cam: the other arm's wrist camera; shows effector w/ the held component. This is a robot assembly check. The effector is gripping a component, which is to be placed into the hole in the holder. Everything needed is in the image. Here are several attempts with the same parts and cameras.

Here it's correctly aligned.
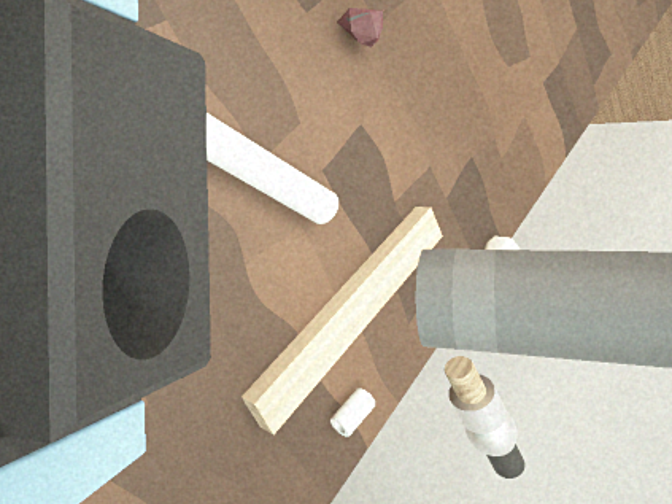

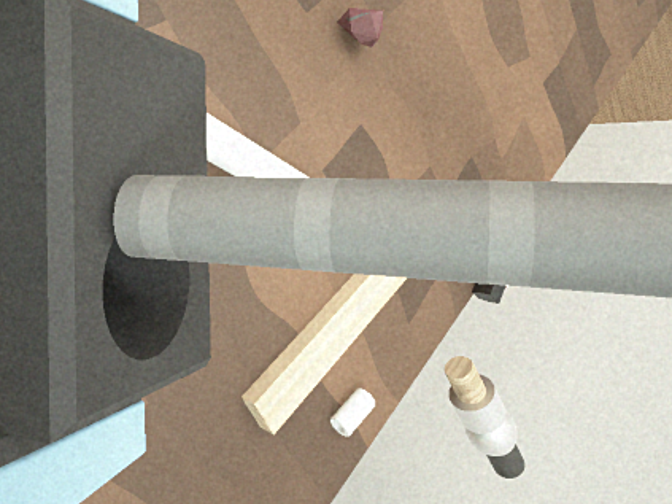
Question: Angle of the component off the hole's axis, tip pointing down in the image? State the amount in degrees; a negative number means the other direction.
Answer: -3
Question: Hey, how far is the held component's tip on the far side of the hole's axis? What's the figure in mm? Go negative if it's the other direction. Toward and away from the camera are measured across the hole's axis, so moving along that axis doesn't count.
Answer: -3.8
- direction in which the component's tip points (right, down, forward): [-0.93, -0.03, 0.37]
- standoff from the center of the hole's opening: 1.0 mm

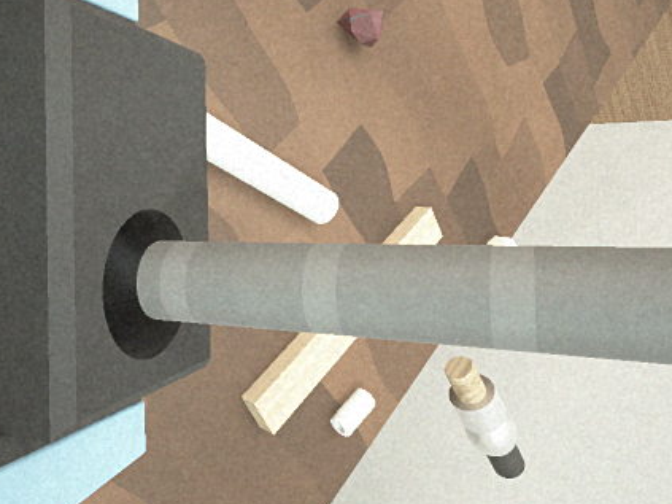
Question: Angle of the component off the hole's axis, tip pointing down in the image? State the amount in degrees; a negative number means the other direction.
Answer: 0
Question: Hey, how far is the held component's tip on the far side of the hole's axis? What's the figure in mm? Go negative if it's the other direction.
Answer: -0.2
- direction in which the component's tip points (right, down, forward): [-0.88, 0.03, 0.47]
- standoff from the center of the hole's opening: 1.1 mm

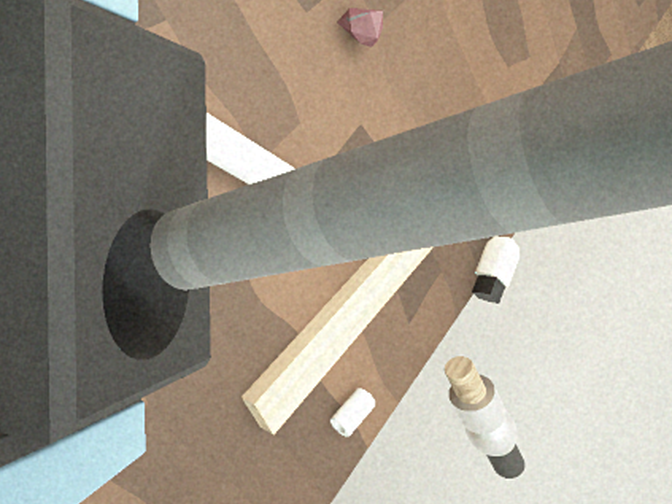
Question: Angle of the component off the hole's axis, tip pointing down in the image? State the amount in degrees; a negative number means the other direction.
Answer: 9
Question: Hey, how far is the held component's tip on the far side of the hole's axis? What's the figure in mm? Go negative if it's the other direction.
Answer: -1.3
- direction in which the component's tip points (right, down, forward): [-0.67, 0.22, 0.71]
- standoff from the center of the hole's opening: 4.1 mm

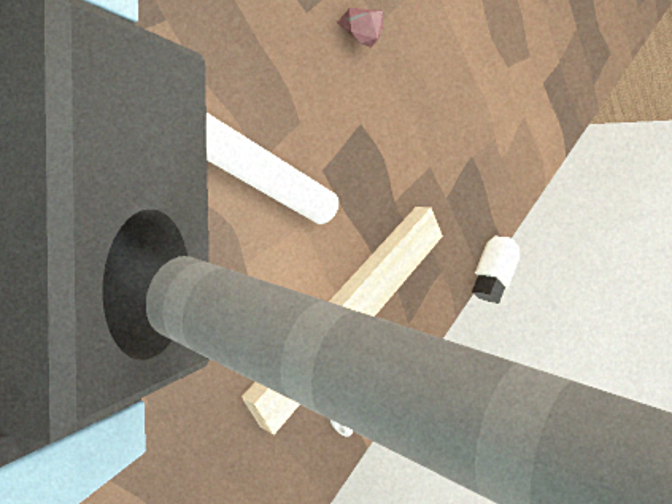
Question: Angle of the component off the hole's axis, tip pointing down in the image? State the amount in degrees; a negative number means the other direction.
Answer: -12
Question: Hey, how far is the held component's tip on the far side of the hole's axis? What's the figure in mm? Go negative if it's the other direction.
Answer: -1.3
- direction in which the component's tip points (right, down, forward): [-0.68, -0.13, 0.73]
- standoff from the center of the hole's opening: 3.9 mm

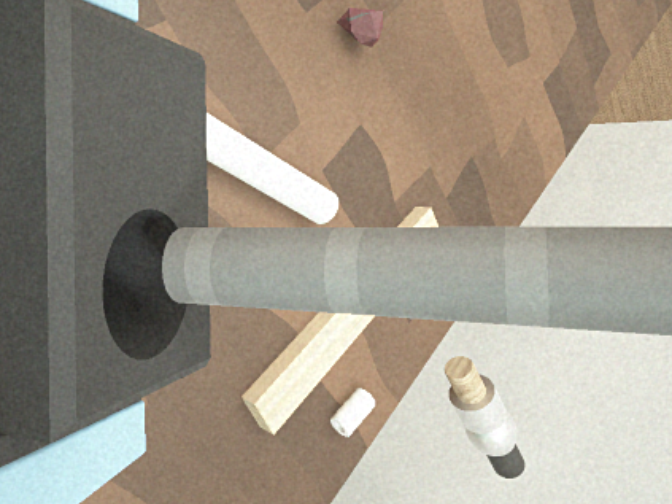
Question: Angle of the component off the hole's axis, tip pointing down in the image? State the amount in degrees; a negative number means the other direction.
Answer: 0
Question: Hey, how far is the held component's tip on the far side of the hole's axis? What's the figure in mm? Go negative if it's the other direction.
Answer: 2.3
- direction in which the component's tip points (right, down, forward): [-0.89, 0.03, 0.46]
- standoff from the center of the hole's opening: 1.8 mm

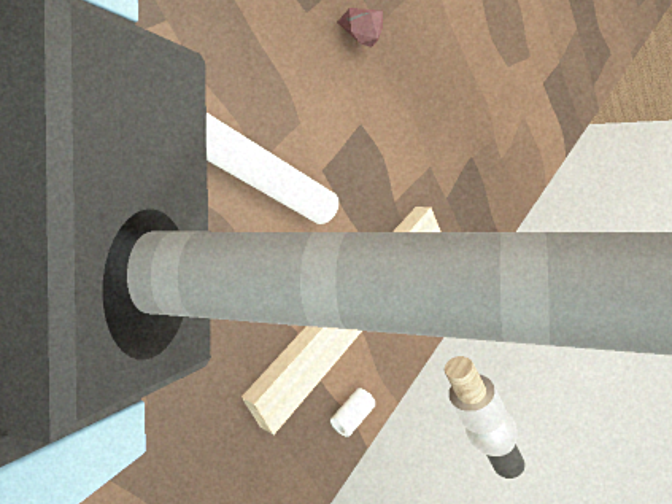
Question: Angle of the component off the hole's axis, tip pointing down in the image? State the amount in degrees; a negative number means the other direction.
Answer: 0
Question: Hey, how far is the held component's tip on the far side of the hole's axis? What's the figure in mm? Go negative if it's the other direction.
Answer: -2.5
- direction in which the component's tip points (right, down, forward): [-0.89, 0.03, 0.46]
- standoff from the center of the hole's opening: 1.8 mm

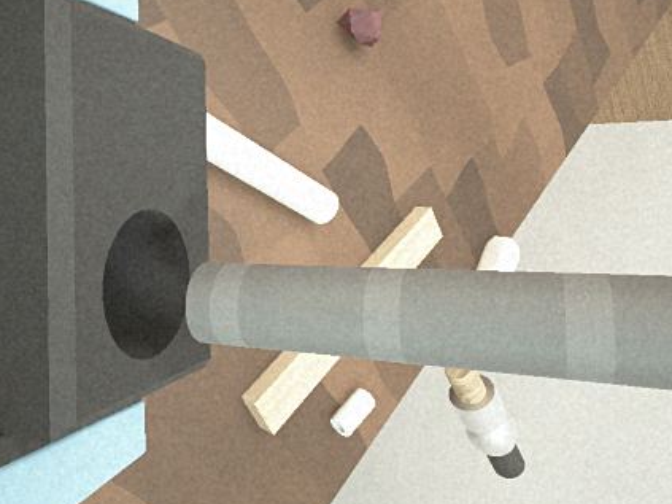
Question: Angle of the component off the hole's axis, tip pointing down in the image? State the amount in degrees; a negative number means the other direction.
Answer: 0
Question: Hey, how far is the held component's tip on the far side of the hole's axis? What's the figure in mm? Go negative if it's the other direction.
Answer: 1.1
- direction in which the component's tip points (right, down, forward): [-0.89, 0.03, 0.46]
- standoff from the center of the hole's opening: 5.1 mm
